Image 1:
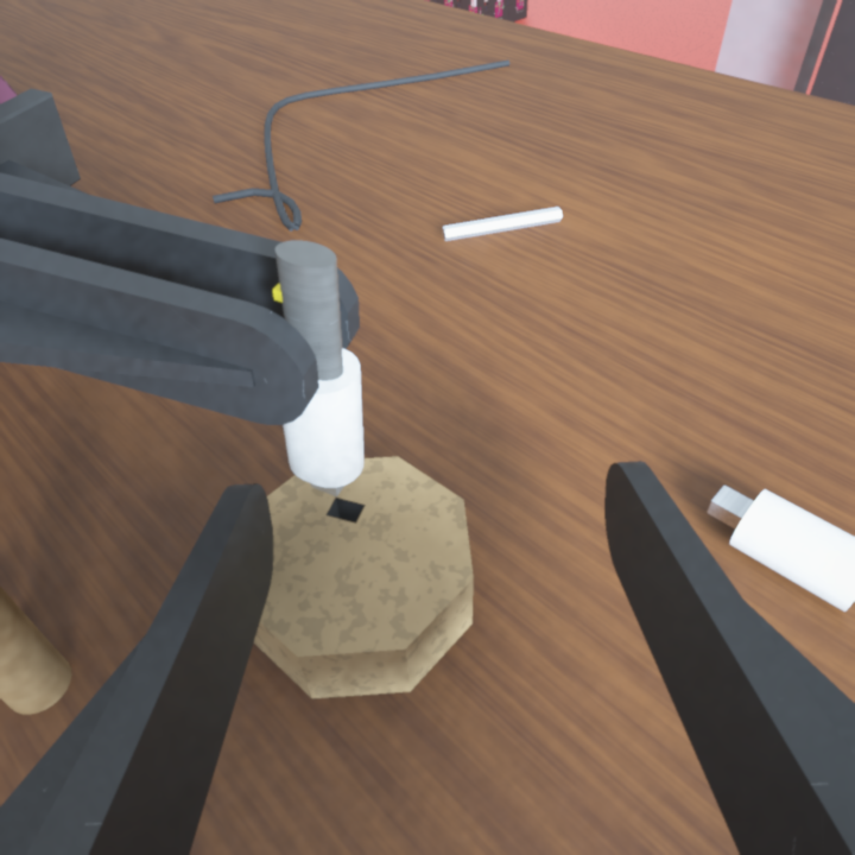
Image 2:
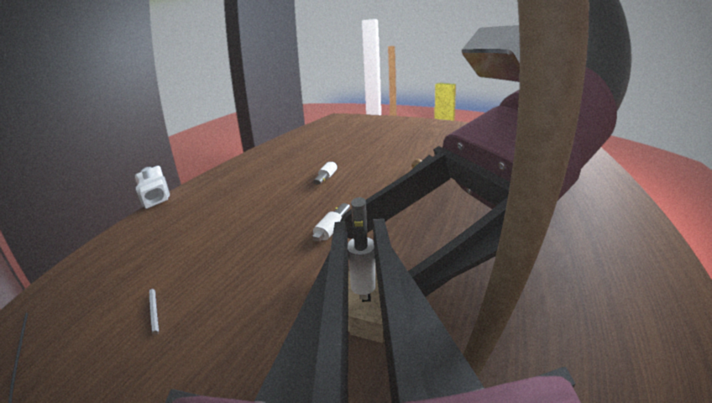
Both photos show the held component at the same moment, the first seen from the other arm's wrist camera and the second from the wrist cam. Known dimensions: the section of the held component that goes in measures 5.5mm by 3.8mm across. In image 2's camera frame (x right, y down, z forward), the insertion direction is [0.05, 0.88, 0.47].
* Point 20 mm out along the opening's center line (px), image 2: (365, 267)
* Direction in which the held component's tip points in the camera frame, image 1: [-0.04, 0.69, 0.72]
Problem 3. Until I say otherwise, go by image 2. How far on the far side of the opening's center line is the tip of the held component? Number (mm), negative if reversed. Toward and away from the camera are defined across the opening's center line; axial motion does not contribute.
-3.3
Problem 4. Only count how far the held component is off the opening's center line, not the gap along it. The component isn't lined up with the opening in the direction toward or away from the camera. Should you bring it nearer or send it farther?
Farther
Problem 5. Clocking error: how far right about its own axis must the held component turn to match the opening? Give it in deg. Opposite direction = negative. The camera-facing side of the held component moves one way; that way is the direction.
6
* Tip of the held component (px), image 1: (329, 485)
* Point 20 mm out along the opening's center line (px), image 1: (332, 436)
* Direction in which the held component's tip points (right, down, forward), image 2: [0.06, 0.91, 0.41]
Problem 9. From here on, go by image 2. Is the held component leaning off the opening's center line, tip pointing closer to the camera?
Yes
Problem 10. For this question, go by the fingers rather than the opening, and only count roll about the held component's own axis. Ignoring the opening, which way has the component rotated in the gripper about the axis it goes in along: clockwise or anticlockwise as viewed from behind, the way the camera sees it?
clockwise
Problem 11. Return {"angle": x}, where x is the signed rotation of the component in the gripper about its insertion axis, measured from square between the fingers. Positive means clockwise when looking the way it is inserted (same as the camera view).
{"angle": 6}
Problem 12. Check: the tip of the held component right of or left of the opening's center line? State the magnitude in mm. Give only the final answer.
Left, 1.1 mm
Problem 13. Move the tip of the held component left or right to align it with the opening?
Right
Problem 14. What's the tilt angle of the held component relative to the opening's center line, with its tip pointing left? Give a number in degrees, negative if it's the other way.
0
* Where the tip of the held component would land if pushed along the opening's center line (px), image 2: (364, 302)
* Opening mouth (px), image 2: (366, 297)
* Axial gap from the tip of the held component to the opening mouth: 4.8 mm
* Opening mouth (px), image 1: (345, 510)
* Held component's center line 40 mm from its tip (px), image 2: (359, 222)
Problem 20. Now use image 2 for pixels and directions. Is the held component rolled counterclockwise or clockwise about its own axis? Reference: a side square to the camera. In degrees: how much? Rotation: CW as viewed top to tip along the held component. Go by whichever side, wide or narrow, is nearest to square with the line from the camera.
Can't tell exactly from this view: somewhere between 28 degrees clockwise and 2 degrees counterclockwise. I'd look again from closer, or from another side.
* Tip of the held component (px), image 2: (363, 295)
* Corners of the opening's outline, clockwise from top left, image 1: (335, 497), (365, 504), (356, 523), (325, 515)
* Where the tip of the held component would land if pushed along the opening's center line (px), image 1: (332, 501)
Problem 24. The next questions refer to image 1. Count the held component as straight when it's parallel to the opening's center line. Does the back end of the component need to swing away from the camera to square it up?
Yes
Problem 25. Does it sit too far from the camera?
Yes.
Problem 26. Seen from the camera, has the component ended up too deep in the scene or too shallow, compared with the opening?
Too deep
